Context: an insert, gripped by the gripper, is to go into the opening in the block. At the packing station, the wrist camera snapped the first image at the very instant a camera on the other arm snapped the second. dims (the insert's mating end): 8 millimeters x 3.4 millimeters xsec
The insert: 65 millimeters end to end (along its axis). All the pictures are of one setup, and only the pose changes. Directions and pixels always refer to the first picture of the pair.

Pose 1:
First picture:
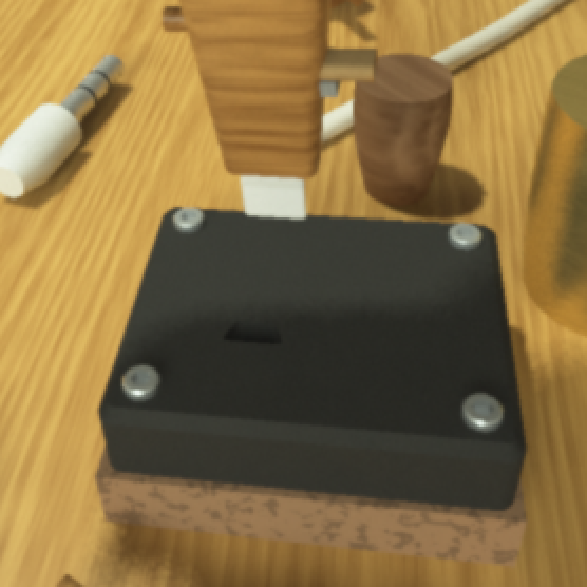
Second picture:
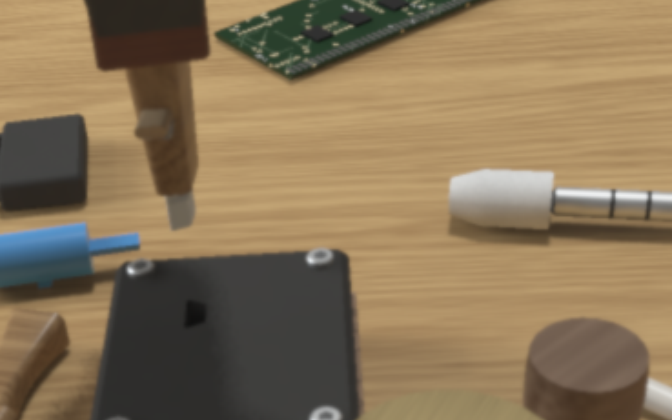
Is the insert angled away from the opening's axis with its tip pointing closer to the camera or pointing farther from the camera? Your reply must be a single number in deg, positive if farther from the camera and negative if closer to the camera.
0.9

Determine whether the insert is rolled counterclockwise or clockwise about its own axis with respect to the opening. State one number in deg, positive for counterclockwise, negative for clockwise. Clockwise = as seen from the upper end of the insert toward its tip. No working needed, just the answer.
-4.3

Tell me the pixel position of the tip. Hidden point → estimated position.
(277, 208)

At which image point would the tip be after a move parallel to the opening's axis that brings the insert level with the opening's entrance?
(280, 329)

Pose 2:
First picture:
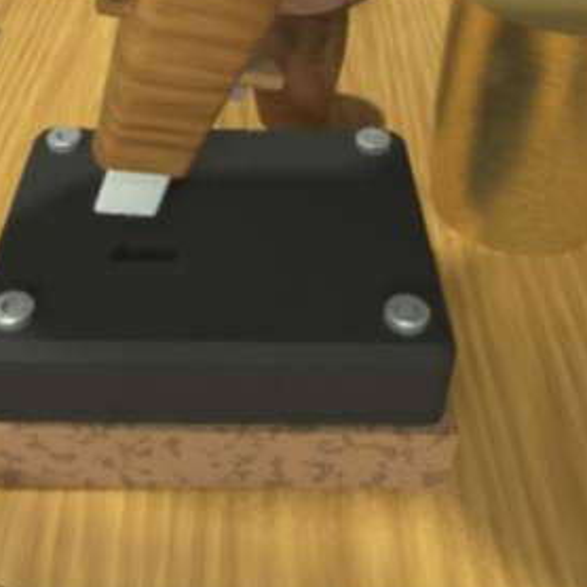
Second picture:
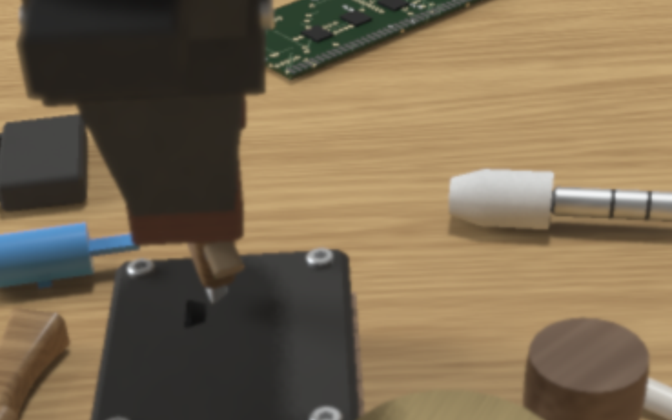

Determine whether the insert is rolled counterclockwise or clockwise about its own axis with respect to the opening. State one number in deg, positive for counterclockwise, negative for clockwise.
19.0

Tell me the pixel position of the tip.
(122, 205)

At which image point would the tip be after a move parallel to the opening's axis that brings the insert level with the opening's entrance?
(125, 229)

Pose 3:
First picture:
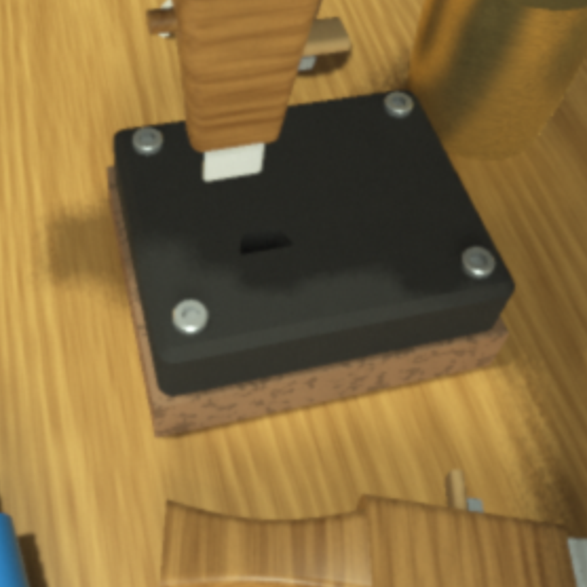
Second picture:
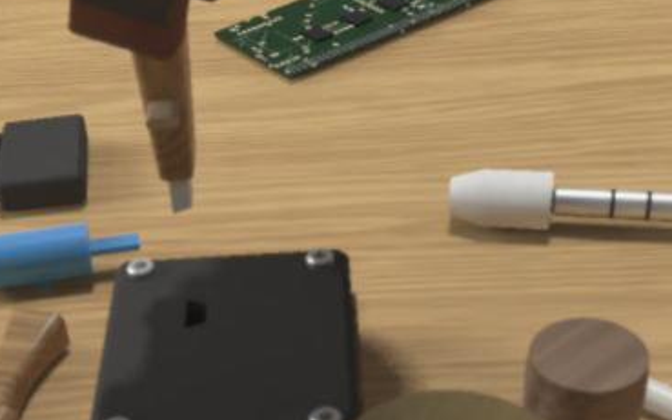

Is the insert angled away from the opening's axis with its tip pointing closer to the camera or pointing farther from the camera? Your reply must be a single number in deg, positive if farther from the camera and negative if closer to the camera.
0.0

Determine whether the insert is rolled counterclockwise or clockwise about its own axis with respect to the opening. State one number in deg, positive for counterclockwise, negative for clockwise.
0.6

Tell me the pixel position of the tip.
(229, 167)

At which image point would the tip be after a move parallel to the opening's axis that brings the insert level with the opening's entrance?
(222, 248)

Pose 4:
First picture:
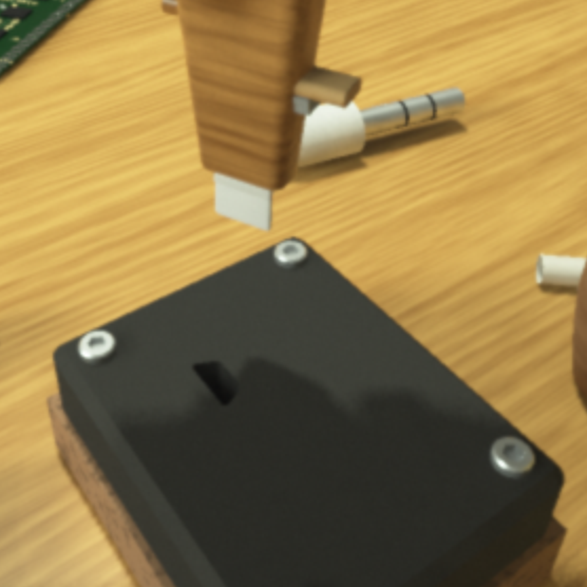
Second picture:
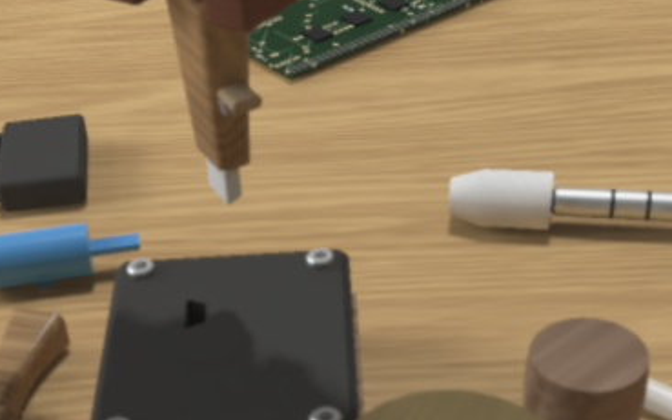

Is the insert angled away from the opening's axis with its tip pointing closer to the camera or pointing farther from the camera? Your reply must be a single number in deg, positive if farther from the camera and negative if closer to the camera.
0.0

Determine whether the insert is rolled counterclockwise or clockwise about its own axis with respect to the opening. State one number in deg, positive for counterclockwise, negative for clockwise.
26.5

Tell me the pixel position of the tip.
(248, 215)

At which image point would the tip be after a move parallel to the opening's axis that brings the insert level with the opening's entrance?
(247, 335)

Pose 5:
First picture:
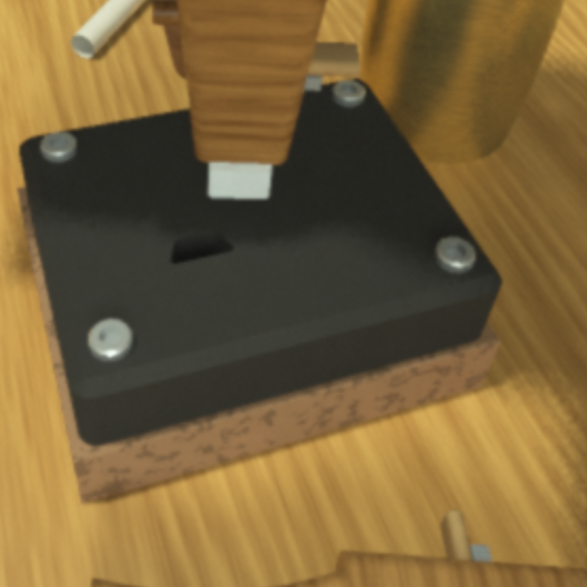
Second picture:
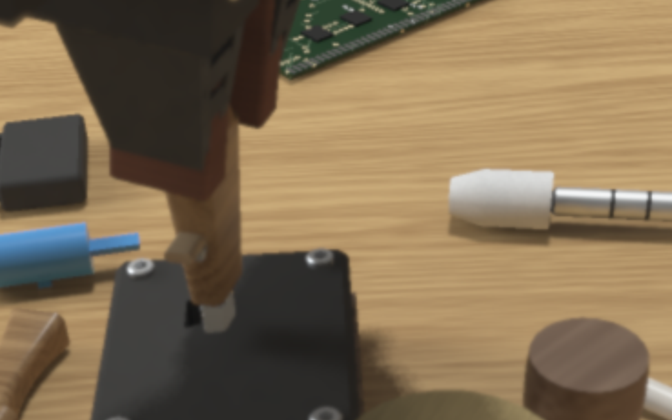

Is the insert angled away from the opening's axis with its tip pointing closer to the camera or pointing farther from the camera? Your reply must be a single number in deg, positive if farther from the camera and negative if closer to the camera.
0.0

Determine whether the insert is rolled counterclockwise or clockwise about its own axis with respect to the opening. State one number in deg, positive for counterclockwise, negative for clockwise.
-18.8

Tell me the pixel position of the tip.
(238, 189)

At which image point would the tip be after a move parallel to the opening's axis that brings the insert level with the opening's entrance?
(237, 206)
